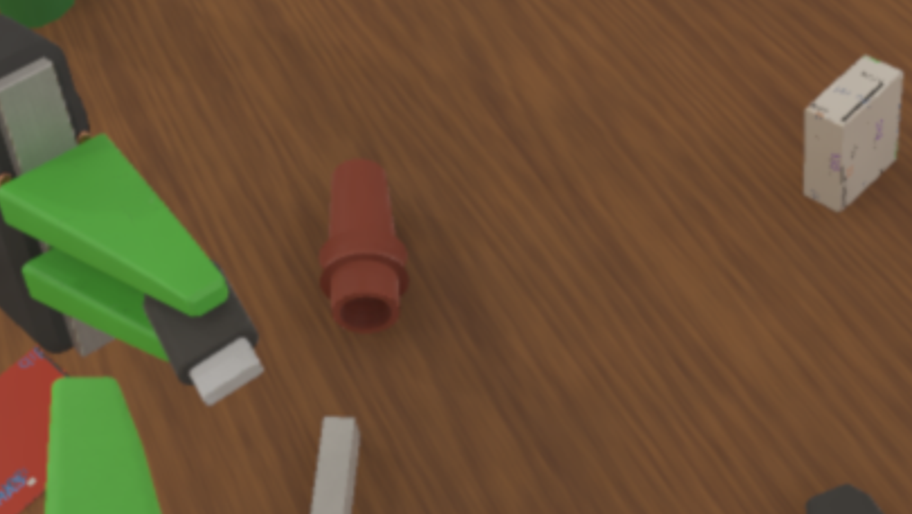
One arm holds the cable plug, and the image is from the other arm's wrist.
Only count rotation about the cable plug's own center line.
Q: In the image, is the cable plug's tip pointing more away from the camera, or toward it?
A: Toward
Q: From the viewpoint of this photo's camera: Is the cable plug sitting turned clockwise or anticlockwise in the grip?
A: Anticlockwise
